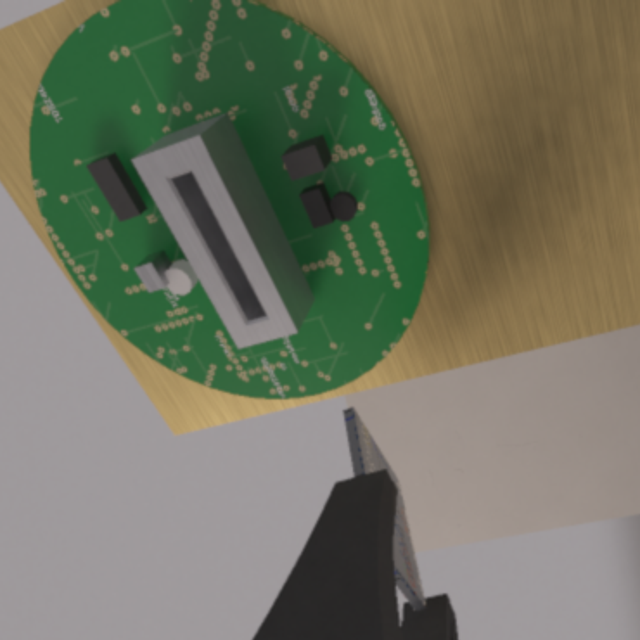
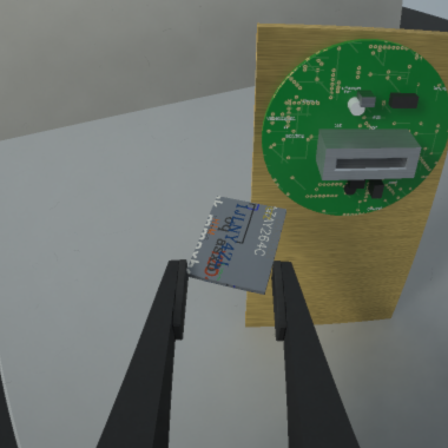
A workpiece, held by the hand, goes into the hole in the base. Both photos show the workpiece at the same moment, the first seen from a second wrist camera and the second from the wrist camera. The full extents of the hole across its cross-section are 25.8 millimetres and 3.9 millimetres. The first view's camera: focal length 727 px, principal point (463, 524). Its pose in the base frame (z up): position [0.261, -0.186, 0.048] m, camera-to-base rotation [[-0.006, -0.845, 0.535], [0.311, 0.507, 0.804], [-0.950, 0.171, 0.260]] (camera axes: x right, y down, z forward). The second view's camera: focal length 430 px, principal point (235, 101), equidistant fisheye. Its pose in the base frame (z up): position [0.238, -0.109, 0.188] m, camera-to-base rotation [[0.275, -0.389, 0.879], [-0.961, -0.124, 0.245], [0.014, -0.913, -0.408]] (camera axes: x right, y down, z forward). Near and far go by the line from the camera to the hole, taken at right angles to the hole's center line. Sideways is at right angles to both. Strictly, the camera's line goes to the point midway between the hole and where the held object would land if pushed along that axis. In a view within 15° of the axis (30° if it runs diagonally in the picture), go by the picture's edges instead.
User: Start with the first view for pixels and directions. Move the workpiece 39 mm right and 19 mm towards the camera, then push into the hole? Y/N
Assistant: No. That move goes the wrong way. Swing the workpiece's back end 20 degrees left, pivoting on its leading end. Shift the workpiece 39 mm left and 19 mm towards the camera. Then guide it straight in.
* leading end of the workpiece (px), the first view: (372, 447)
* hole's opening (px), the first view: (220, 252)
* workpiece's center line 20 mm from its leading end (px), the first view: (388, 526)
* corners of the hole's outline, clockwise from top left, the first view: (169, 179), (190, 172), (266, 317), (247, 322)
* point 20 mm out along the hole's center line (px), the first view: (177, 304)
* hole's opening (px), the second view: (372, 164)
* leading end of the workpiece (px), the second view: (251, 204)
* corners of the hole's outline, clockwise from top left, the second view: (337, 159), (407, 158), (405, 168), (336, 169)
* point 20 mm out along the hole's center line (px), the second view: (389, 198)
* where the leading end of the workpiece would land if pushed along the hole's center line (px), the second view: (251, 194)
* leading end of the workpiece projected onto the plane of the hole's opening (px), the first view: (377, 431)
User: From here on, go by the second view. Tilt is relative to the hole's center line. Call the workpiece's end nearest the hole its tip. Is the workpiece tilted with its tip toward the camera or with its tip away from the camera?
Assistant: It's tilted 8° with its tip toward the camera.
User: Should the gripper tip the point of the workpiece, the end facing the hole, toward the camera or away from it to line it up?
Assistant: Away from it
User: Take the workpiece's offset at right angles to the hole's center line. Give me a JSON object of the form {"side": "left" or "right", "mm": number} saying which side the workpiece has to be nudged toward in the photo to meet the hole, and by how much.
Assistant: {"side": "right", "mm": 43}
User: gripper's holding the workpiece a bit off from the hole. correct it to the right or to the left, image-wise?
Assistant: to the right
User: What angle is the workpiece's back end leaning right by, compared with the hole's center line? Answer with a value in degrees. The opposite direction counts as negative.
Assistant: -19
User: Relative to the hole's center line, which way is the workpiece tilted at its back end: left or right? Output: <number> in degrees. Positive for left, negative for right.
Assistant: 19
